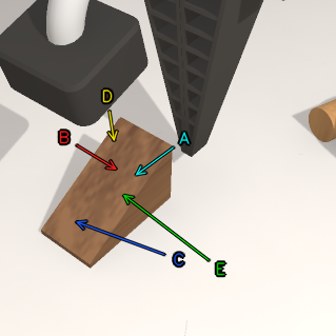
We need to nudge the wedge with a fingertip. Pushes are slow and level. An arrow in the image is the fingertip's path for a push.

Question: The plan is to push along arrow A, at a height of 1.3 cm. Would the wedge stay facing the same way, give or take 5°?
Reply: Yes

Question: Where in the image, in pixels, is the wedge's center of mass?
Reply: (118, 188)

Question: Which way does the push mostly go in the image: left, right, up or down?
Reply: left

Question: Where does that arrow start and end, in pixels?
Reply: From (173, 147) to (136, 174)
